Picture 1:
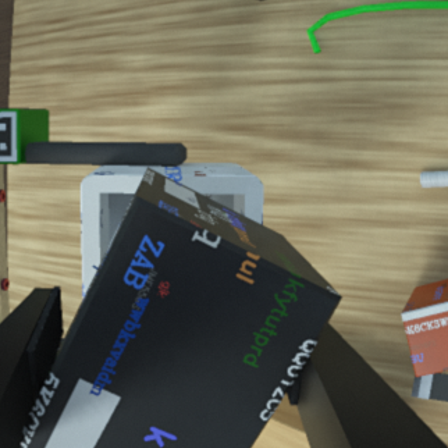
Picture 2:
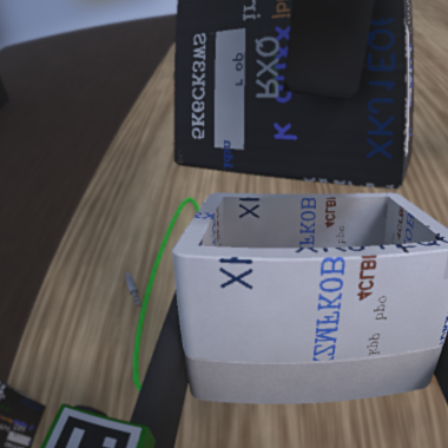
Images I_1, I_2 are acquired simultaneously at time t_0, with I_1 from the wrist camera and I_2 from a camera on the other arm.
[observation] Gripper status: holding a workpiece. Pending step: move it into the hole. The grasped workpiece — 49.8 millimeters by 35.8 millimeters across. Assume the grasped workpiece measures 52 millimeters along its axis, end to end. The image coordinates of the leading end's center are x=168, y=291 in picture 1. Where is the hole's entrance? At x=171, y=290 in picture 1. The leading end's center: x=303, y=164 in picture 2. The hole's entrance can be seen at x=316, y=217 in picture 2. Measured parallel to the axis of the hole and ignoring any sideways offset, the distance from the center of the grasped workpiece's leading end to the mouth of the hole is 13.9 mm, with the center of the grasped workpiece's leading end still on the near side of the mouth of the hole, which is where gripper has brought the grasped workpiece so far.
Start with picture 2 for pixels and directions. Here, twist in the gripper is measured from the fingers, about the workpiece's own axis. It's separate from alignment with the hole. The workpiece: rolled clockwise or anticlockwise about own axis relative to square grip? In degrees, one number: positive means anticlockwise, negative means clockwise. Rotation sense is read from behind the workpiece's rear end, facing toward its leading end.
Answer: -26
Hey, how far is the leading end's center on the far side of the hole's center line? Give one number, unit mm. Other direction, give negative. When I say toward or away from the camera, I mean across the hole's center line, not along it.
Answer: -1.3
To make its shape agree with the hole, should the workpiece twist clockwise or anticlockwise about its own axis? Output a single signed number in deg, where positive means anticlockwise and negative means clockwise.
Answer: +26
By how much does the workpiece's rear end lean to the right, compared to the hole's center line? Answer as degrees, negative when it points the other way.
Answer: 0
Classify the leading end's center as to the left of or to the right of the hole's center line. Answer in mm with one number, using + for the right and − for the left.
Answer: -3.6
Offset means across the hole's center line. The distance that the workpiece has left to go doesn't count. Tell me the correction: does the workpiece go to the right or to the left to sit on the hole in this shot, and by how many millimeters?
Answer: To the right, 3.6 millimeters
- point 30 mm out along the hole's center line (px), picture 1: x=172, y=329
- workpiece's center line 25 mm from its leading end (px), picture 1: x=168, y=327
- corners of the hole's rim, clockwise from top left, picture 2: x=223, y=196, x=388, y=196, x=443, y=240, x=198, y=245
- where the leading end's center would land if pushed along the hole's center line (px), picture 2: x=301, y=219
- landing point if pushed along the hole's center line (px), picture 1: x=168, y=276
